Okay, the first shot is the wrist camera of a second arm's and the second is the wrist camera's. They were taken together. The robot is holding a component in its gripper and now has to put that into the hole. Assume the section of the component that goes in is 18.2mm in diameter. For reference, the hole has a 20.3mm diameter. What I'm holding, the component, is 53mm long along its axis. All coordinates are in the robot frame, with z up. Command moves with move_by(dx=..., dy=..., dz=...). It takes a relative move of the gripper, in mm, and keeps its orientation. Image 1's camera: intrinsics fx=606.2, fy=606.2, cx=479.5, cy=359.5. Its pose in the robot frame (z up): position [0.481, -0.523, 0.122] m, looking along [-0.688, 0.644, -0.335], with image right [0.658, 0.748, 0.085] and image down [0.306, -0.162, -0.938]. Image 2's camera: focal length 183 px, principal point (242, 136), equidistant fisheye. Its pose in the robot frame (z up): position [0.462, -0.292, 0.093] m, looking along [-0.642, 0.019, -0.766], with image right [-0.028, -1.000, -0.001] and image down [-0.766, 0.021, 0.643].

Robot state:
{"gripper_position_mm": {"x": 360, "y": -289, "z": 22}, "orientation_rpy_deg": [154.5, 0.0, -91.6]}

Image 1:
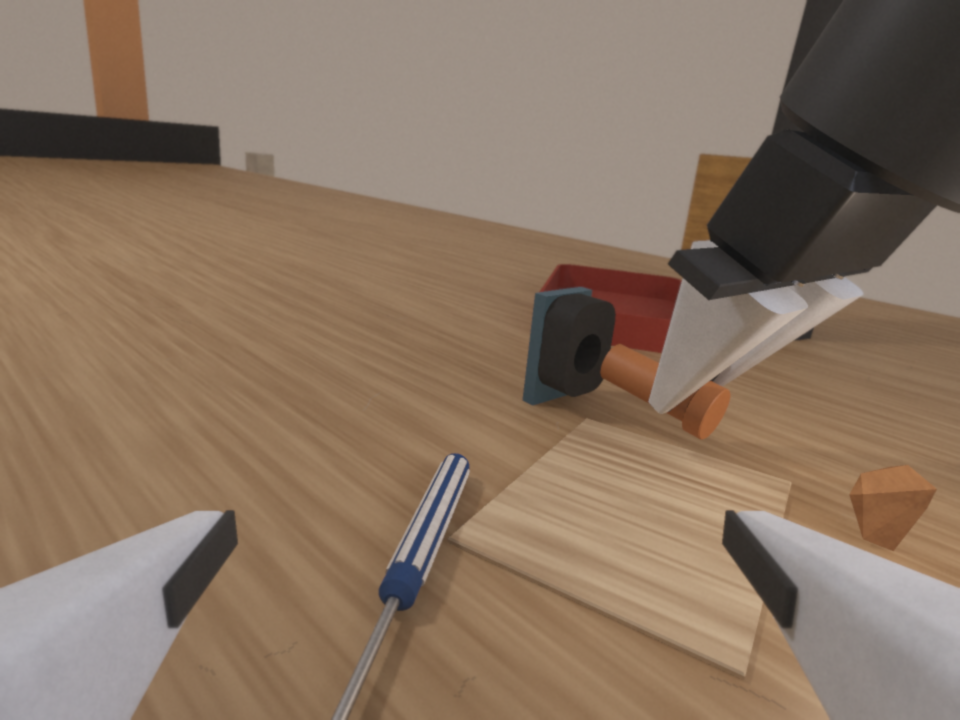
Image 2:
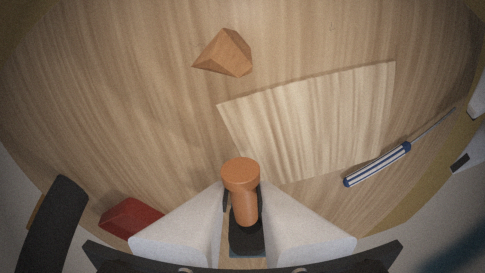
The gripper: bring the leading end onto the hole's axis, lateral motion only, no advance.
move_by(dx=0, dy=-3, dz=0)
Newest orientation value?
[154.5, 0.0, -91.6]
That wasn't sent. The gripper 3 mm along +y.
move_by(dx=0, dy=3, dz=0)
